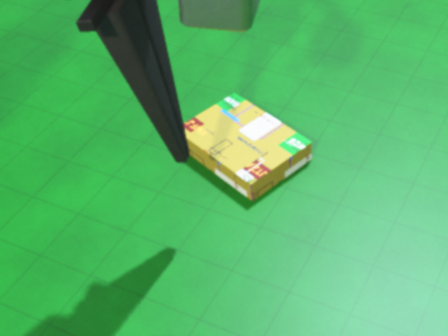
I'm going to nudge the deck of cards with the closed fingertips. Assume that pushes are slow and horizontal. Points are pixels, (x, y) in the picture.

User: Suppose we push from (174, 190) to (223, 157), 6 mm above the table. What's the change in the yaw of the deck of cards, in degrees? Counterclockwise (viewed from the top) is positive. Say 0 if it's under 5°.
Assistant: 0
